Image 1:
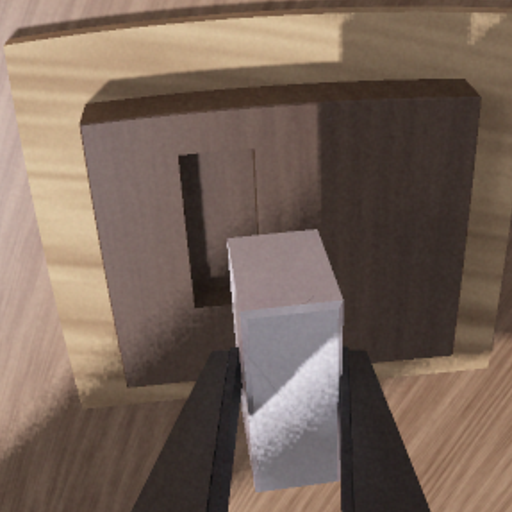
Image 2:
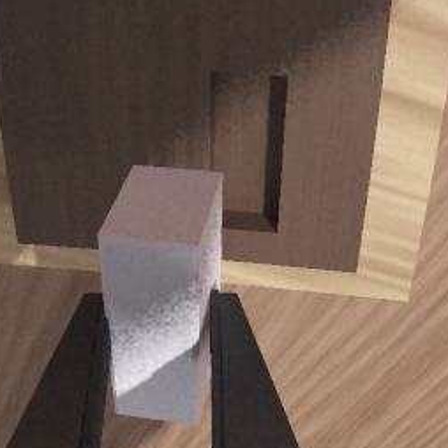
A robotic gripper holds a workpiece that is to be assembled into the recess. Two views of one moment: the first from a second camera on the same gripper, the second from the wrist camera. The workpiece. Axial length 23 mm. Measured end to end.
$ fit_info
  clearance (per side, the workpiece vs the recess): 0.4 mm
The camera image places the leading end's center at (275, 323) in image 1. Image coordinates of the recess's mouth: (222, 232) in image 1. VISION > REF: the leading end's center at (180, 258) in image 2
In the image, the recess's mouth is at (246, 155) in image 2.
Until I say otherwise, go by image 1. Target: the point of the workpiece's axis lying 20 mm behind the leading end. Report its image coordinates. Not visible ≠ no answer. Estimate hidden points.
(293, 397)

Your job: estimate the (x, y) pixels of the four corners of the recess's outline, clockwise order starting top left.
(177, 155), (254, 148), (262, 301), (194, 308)

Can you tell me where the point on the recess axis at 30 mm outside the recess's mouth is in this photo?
(230, 312)

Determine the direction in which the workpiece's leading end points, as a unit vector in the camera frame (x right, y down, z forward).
[-0.18, -0.65, 0.74]

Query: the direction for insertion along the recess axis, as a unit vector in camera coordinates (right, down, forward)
[-0.15, -0.66, 0.74]

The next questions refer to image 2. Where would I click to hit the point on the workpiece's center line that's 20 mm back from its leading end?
(155, 330)

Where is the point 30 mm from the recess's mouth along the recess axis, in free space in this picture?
(229, 231)

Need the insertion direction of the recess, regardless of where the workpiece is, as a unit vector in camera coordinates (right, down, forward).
[0.15, -0.65, 0.74]

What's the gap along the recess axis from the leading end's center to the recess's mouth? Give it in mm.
37.3 mm

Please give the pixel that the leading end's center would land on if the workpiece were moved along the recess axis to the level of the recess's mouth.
(209, 160)

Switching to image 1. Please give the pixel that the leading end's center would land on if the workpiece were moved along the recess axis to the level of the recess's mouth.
(257, 221)

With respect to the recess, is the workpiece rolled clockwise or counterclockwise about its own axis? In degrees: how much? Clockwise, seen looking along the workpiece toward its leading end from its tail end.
0°

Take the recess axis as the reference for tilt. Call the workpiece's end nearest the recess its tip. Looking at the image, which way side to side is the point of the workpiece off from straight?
Left

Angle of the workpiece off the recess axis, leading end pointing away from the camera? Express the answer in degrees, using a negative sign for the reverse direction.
0

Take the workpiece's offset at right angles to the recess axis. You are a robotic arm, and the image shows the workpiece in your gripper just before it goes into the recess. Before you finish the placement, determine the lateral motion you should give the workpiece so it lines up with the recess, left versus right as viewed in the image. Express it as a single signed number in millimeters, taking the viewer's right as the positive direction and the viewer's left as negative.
-7.8 mm

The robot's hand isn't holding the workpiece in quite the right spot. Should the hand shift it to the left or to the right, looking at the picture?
It should shift it to the left.

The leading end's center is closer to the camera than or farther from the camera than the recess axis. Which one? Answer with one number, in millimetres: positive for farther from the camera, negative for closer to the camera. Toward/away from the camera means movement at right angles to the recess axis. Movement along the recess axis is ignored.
-1.4

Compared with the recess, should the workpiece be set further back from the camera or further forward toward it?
Further back

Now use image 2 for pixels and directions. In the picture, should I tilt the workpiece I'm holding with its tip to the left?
Yes
